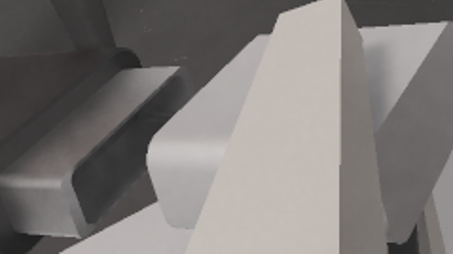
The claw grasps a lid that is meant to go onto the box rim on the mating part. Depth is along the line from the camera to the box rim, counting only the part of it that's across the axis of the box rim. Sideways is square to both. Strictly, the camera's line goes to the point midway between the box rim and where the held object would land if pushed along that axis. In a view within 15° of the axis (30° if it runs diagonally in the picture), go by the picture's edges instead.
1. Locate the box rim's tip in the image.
x=138, y=143

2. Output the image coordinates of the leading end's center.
x=222, y=121

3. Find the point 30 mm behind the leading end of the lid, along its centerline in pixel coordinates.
x=403, y=119

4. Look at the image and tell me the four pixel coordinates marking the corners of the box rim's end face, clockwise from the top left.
x=58, y=181, x=184, y=62, x=202, y=113, x=81, y=242

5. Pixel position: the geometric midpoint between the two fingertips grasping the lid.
x=357, y=95

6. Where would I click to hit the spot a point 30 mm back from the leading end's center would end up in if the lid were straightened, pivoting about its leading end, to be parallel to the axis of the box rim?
x=403, y=119

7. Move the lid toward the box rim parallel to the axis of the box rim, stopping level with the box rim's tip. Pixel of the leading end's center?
x=177, y=122

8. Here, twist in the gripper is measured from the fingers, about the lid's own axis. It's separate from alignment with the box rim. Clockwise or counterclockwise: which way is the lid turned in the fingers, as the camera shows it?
clockwise

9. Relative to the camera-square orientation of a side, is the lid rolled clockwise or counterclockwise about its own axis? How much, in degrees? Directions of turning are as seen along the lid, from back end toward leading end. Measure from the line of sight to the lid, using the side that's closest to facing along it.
counterclockwise, 33 degrees

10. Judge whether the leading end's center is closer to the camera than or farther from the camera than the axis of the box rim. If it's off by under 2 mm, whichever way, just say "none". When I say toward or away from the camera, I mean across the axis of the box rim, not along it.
farther

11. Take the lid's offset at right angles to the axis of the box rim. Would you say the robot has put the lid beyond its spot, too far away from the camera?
Yes

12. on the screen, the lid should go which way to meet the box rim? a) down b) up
a

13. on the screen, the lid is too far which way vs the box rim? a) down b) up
b
